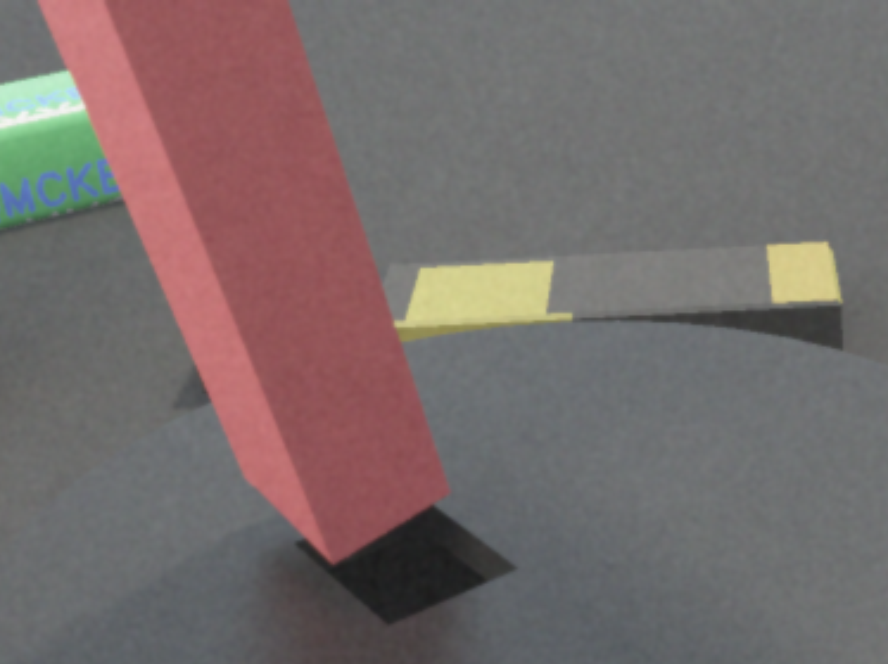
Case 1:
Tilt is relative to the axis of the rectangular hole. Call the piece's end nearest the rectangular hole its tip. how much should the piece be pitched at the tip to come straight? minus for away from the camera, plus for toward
+9°
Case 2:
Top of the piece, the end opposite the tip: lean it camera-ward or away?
Away
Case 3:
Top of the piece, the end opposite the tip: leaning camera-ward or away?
Camera-ward
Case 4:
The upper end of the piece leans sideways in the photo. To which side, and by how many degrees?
Left, 8°
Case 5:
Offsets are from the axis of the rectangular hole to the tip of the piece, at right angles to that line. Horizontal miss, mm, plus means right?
-4 mm
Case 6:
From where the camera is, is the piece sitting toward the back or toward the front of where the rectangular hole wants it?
back
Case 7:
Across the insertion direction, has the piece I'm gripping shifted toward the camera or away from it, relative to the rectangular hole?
It has shifted away from the camera.
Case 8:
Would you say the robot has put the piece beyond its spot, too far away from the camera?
Yes
